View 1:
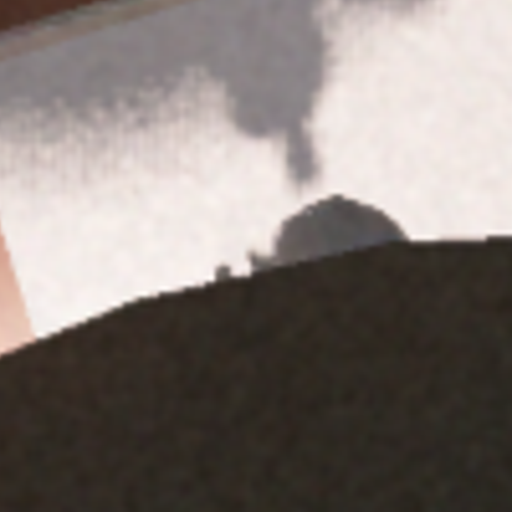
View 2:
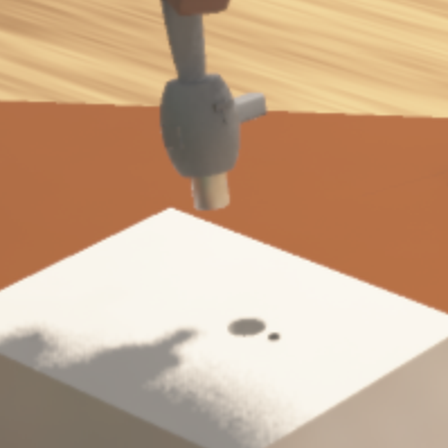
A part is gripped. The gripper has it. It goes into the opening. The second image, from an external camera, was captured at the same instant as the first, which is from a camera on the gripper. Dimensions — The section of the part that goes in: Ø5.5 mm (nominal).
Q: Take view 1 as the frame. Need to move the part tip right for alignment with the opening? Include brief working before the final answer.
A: Tip at (294, 241), opening at (276, 254)
Gap along the axis ≈ 23.6 mm
Pushed straight in, it lands at (262, 207)
Its miss has a component of 13.5 px left
Scale that way ≈ 8.8 px/mm
Offset = 13.5 / 8.8 = 1.5 mm
=> Yes
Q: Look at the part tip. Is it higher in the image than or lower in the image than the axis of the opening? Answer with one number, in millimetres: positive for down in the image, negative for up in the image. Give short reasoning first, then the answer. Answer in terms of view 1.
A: Tip at (294, 241), opening at (276, 254)
Gap along the axis ≈ 23.6 mm
Pushed straight in, it lands at (262, 207)
Its miss has a component of 47.6 px up in the image
Scale that way ≈ 8.86 px/mm
Offset = 47.6 / 8.86 = 5.4 mm
=> -5.4
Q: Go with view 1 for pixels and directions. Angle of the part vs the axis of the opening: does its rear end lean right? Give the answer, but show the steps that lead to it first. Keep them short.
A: Tip at (294, 241)
10 mm back along its center line: (333, 259)
If it were straight, that would be at (311, 259)
The difference has a component of 23.3 px right
At about 10.35 px/mm, that's 23.3 / 10.35 = 2.3 mm
Its rear end leans asin(2.3 / 10) = 13° that way, so its tip points left
=> Yes
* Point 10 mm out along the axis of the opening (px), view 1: (289, 270)
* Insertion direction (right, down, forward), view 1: [-0.24, 0.02, 0.97]
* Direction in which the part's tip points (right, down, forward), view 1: [-0.45, 0.00, 0.89]
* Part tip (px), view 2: (212, 205)
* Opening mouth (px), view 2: (246, 326)
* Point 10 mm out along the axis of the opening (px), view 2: (242, 270)
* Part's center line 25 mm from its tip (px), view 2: (187, 46)
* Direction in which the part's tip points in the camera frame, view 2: [0.13, 0.96, 0.25]
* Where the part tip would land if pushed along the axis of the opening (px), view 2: (221, 339)
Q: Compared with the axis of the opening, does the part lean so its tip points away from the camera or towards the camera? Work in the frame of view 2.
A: Towards
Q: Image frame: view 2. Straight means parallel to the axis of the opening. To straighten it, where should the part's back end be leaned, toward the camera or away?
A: It should be leaned toward the camera.
